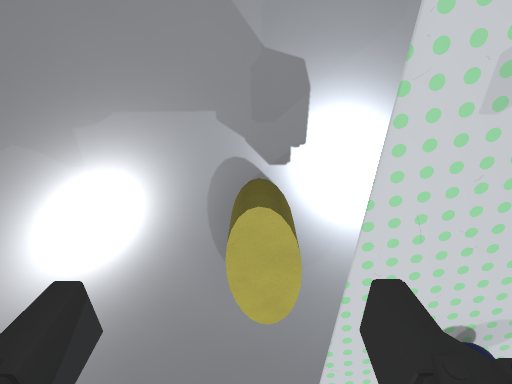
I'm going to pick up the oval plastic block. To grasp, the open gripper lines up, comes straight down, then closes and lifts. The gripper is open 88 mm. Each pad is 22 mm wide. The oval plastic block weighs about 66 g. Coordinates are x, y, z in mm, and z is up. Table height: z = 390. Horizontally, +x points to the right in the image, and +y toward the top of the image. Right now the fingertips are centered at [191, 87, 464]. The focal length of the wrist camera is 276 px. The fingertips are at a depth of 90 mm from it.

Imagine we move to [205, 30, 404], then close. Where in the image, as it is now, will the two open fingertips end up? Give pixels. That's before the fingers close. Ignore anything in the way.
[194, 288] and [337, 287]

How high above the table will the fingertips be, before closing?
14 mm

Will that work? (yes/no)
yes

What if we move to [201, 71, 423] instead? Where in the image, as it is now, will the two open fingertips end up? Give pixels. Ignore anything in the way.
[170, 257] and [351, 256]

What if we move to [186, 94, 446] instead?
[102, 254] and [338, 252]

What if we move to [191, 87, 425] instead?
[140, 233] and [334, 232]

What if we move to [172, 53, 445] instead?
[97, 321] and [294, 320]
